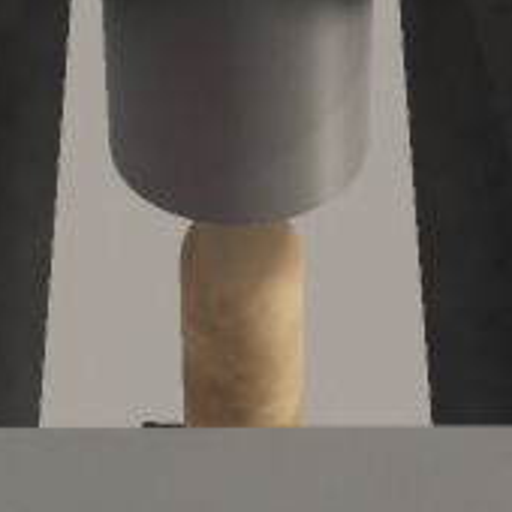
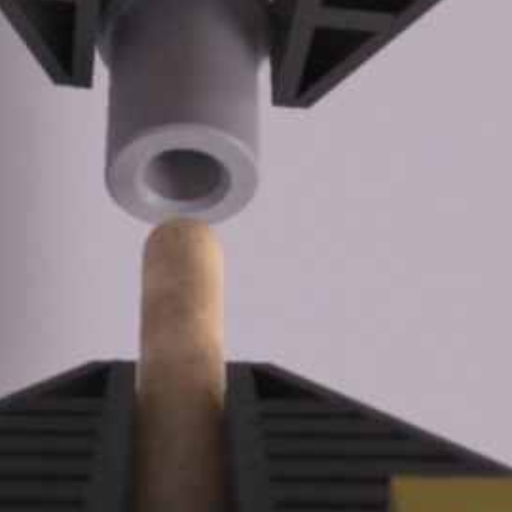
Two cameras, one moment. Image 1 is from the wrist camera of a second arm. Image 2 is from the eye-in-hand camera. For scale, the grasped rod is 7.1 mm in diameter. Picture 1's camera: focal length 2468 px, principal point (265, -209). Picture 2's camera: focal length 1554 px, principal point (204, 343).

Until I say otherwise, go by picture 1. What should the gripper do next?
It's lined up and straight, so push it straight in.
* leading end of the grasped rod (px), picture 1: (240, 214)
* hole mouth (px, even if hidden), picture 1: (239, 141)
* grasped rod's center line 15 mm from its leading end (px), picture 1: (242, 402)
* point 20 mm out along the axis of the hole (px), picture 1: (243, 397)
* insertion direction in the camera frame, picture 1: [-0.01, -0.84, -0.54]
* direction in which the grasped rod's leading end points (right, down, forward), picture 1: [0.00, -0.84, -0.54]
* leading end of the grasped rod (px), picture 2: (182, 226)
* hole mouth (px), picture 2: (182, 181)
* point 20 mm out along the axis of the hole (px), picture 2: (181, 359)
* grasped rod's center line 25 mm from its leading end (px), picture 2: (179, 464)
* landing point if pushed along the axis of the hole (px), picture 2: (183, 181)
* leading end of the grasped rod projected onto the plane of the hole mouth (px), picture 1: (239, 141)
